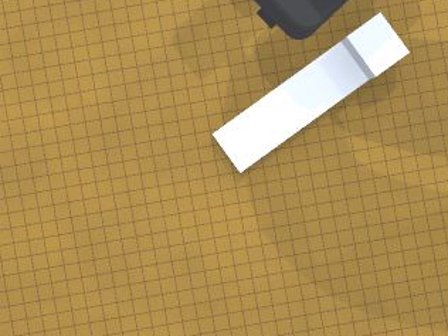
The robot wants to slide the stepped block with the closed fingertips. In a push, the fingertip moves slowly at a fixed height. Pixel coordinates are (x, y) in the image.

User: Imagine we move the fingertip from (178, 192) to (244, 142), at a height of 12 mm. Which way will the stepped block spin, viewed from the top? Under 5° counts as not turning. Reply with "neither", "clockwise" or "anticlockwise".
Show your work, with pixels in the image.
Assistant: In the image, it goes mostly right.
The center of mass is at (323, 83).
The push's line passes through the center of mass.
Pushing right, through the center of mass, slides it with almost no turn.
Answer: neither
